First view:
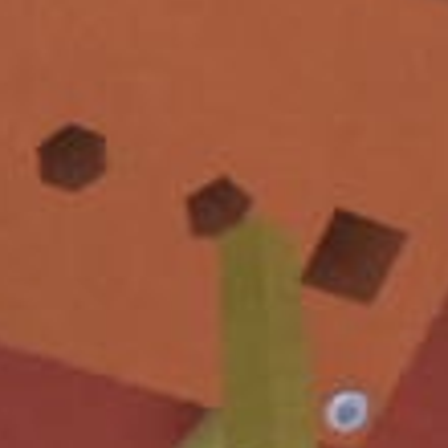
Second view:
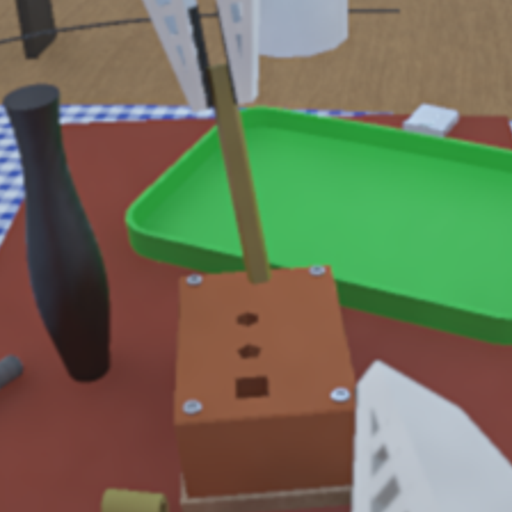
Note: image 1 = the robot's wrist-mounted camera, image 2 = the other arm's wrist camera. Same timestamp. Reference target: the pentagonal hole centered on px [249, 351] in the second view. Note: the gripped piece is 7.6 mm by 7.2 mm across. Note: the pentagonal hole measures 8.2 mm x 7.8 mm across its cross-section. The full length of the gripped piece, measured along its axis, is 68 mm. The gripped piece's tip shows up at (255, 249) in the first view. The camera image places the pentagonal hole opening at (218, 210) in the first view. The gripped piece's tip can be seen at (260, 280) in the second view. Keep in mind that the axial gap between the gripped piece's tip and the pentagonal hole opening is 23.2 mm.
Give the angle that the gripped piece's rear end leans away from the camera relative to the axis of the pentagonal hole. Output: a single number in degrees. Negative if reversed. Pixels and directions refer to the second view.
13
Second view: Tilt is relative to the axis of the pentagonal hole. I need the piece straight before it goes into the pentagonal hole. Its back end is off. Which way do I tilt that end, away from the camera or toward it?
Toward the camera.
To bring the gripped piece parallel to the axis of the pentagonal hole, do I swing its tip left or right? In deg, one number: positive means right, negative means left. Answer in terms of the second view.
-7
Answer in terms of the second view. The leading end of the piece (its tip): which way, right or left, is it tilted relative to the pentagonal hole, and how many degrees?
Right, 7°
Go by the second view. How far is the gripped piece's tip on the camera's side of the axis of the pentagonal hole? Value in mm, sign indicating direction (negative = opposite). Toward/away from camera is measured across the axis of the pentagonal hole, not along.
-5.6
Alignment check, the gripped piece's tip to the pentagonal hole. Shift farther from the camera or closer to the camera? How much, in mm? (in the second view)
Closer, 5.6 mm
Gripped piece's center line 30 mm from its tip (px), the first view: (266, 415)
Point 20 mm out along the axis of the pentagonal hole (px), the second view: (245, 299)
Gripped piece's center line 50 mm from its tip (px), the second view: (229, 124)
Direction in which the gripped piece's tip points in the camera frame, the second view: [0.17, 0.92, 0.35]
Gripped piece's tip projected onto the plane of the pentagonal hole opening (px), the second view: (264, 340)
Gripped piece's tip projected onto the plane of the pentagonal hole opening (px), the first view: (195, 154)
